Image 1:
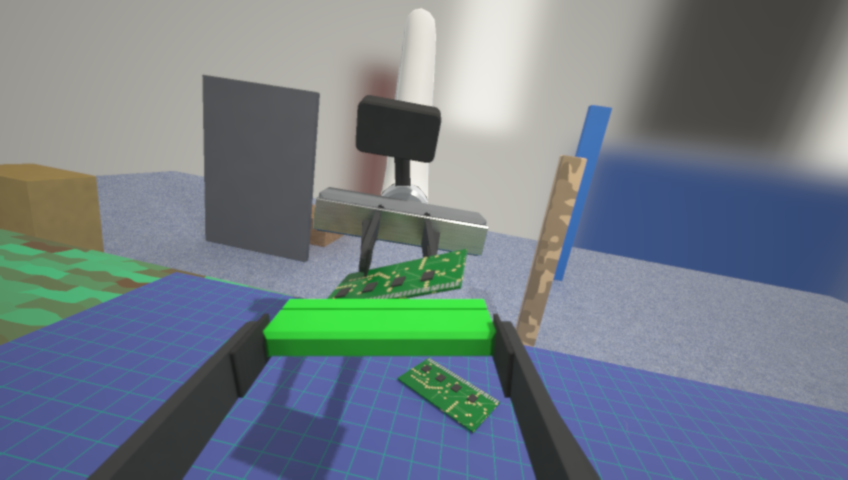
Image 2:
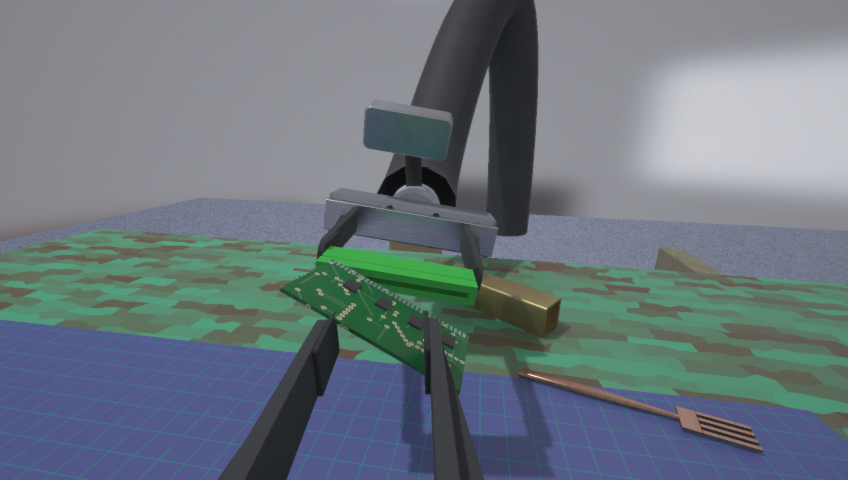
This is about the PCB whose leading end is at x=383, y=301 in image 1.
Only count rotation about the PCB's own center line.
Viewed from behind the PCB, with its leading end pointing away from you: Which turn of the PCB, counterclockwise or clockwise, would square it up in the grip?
counterclockwise
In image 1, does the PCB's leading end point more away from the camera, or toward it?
toward
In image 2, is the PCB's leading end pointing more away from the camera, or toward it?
away
